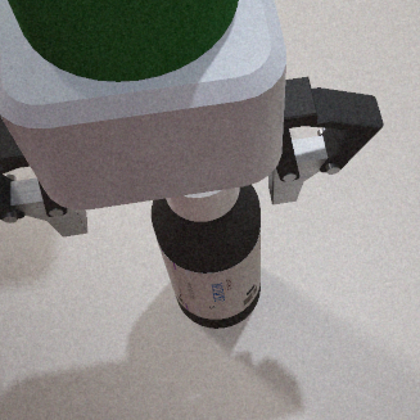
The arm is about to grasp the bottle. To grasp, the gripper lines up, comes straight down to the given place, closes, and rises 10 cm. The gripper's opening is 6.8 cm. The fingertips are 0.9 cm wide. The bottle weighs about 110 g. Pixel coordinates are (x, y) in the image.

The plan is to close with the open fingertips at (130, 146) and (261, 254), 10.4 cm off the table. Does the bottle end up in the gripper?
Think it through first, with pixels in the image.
Way in: clear.
The fingers overlap it by 1.9 cm from their tips.
Width at the pads: 2.7 cm
Once gripped, the pads press on it about 5° from head-on.
Weight: about 110 g
Center of mass: (211, 244), 0.5 cm horizontally from the middle of where it's gripped
The pads can hold that.
Answer: Yes
